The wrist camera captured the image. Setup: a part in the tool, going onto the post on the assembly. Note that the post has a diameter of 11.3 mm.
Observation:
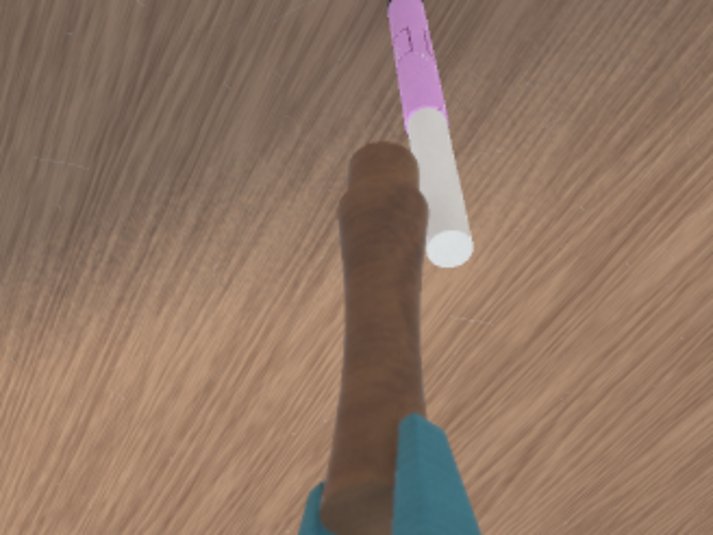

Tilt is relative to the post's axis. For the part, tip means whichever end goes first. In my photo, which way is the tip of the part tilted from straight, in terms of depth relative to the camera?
Toward the camera
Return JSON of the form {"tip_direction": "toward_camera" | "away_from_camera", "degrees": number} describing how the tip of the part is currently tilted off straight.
{"tip_direction": "toward_camera", "degrees": 3}
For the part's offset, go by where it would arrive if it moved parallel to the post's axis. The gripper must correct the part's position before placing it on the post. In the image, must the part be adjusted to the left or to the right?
To the right
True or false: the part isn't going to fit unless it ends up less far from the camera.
False
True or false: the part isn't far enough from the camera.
True
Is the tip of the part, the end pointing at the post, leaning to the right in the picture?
Yes
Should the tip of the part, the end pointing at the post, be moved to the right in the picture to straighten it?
No
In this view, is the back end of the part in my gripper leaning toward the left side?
Yes
